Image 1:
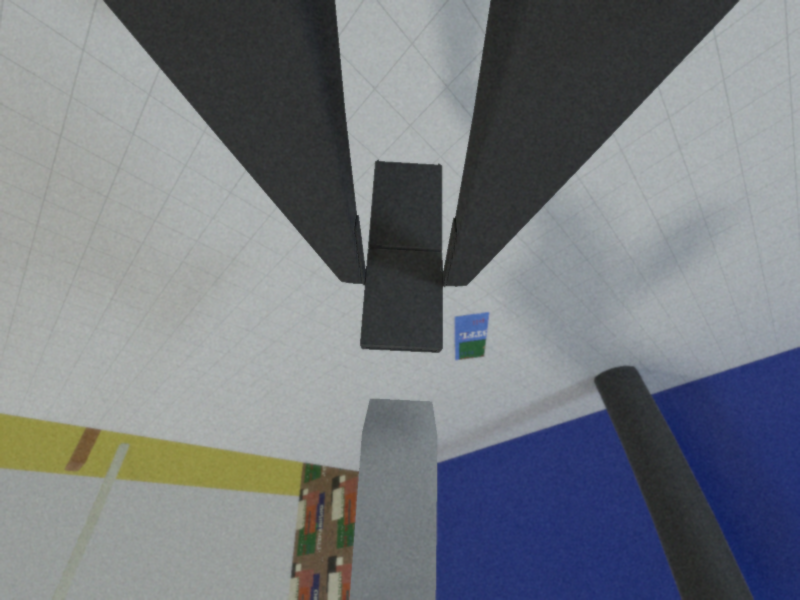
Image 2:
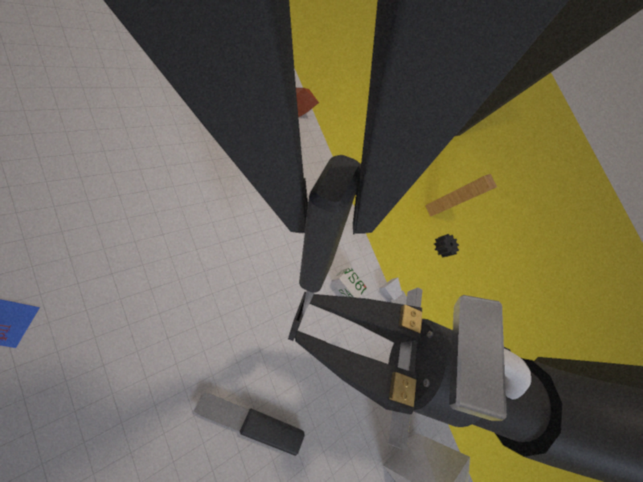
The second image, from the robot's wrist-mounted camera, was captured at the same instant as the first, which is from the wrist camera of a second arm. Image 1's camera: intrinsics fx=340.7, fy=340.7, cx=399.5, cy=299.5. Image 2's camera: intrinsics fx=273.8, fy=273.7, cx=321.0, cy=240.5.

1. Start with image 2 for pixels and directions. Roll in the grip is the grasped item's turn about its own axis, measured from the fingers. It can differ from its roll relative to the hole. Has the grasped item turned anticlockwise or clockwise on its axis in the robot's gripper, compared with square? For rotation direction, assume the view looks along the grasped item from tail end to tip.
Clockwise

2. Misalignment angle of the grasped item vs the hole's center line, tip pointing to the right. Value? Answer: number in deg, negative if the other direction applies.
+2.9

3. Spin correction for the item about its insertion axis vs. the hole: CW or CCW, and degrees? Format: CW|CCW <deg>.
CCW 4.4
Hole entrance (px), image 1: (401, 349)
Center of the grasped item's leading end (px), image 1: (401, 399)
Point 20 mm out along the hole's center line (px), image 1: (398, 427)
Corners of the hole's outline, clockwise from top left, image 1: (365, 347), (437, 350), (435, 352), (365, 348)
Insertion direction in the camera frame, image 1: [0.04, -0.94, 0.35]
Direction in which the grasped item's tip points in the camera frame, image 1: [0.05, -0.95, 0.30]
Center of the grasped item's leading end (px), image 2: (308, 303)
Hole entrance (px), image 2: (302, 307)
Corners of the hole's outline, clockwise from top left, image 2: (305, 293), (308, 294), (298, 321), (295, 320)
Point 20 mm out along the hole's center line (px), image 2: (305, 297)
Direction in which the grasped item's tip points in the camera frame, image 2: [-0.11, 0.51, 0.85]
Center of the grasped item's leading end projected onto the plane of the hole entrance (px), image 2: (306, 309)
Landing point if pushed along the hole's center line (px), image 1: (403, 347)

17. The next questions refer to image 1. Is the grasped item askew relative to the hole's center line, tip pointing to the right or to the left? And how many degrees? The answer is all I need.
Right, 0.3°
